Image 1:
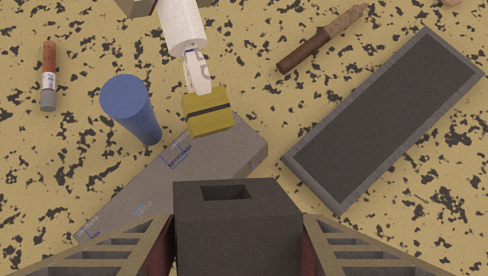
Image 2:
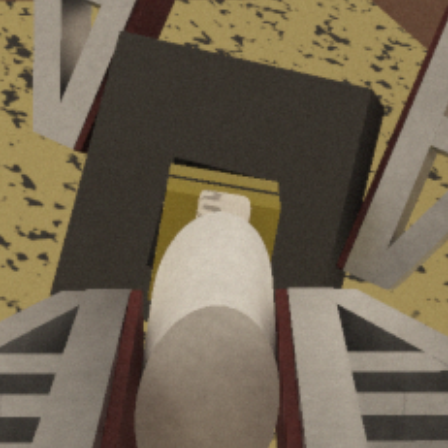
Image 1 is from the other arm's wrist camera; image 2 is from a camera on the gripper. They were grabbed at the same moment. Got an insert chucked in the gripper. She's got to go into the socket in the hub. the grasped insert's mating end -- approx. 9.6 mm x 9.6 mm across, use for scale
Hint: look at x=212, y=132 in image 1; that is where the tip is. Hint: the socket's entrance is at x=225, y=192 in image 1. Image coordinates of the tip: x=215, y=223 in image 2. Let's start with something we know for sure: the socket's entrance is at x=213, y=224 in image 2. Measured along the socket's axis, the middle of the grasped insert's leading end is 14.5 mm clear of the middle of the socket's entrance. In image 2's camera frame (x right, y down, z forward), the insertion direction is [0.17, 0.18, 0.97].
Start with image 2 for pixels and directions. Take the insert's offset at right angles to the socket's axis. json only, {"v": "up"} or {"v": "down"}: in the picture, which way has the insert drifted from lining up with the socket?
{"v": "down"}
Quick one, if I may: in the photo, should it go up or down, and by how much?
Up, 1 mm
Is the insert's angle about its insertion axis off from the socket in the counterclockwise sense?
Yes.
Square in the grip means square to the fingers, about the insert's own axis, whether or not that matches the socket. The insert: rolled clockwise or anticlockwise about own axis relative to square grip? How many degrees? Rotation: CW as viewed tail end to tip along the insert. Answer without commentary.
10° clockwise
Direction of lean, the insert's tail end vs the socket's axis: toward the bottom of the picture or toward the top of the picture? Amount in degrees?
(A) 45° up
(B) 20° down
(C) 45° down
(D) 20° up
B
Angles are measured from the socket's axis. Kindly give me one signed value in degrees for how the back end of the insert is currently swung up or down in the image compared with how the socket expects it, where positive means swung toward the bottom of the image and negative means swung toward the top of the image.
+20°
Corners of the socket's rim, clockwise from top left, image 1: x=200, y=186, x=244, y=184, x=252, y=198, x=204, y=201
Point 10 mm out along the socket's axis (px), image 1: x=225, y=151
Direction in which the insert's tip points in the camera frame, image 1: [0.28, 0.96, -0.05]
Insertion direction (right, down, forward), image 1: [-0.01, 0.98, 0.21]
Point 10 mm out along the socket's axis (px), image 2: x=193, y=217
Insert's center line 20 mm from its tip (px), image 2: x=211, y=295
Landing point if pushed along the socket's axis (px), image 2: x=241, y=232
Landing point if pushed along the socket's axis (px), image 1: x=212, y=192
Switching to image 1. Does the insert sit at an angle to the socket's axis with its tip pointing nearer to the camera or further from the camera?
Nearer
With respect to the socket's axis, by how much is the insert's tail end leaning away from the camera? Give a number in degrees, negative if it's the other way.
16
